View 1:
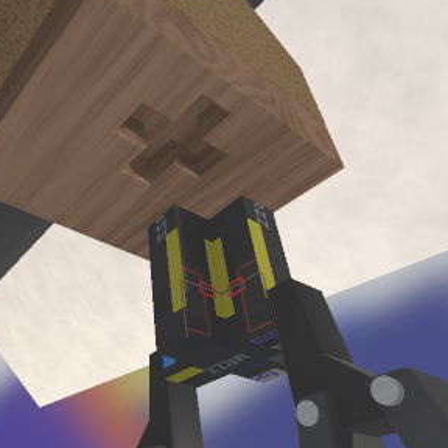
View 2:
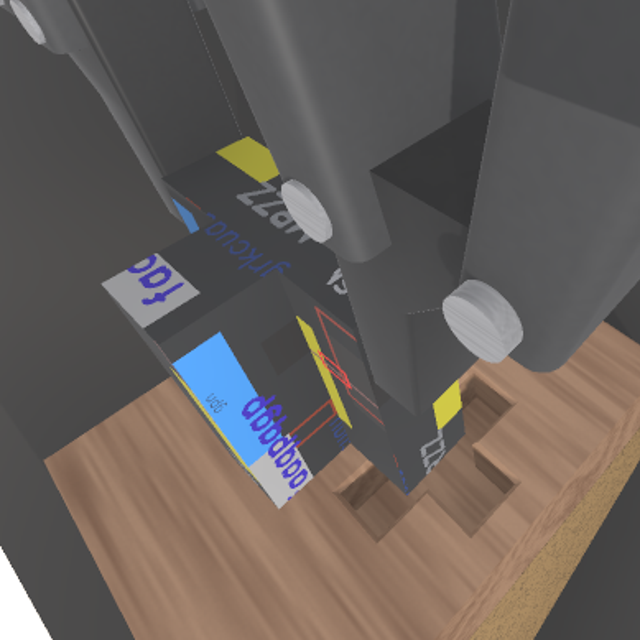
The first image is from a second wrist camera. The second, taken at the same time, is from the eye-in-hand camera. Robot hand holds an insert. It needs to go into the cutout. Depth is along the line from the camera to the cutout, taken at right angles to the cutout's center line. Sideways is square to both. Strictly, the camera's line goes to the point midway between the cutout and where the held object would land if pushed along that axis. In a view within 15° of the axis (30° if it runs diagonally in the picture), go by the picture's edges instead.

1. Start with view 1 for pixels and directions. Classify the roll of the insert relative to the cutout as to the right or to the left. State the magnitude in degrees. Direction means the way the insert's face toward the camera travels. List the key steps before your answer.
Across its leading end, its midline runs from (169, 266) to (257, 203)
Matched to the cutout, that would run from (167, 265) to (260, 204)
So it's rolled about 3° to the left
=> Left, 3 degrees
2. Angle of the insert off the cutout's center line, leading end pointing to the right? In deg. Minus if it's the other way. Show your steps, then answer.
Leading end at (209, 237)
30 mm back along its center line: (225, 329)
If it were straight, that would be at (227, 329)
The difference has a component of 2.1 px to the left
At about 3.9 px/mm, that's 2.1 / 3.9 = 0.5 mm
Its back end leans asin(0.5 / 30) = 1° that way, so its leading end points to the right
=> 1
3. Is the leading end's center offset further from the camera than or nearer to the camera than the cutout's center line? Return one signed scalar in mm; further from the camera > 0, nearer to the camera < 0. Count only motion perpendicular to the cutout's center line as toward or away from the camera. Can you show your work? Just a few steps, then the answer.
View 1: leading end at (209, 237), cutout at (174, 145)
View 2: leading end at (356, 393), cutout at (430, 444)
Let g be the gap along the axis, d the offset away from view 1's camera, and s the offset to the right in view 1
s ≈ 5.9 mm
In view 1 it looks 29.0 mm out along the axis: 0.69 g + 0.72 d - 0.02 s = 29.0
In view 2 it looks -9.2 mm across the axis (right is positive): -0.98 d - 0.2 s = -9.2
Solving: g = 33.7 mm, d = 8.2 mm
=> 8.2
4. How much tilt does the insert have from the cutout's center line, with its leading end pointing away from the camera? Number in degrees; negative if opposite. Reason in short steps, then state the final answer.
If it were straight, the insert would be seen about 56° from end-on
It's seen about 54° from end-on
Its back end leans 56 - 54 = 2° nearer to the camera, so its leading end points further from the camera
=> 2
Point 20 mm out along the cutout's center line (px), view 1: (181, 190)
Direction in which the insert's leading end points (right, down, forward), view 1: [0.00, -0.80, 0.60]
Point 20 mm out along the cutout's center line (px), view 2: (417, 396)
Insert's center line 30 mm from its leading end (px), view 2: (310, 268)
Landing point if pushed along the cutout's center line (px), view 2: (391, 477)
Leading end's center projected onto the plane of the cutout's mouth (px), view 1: (194, 158)
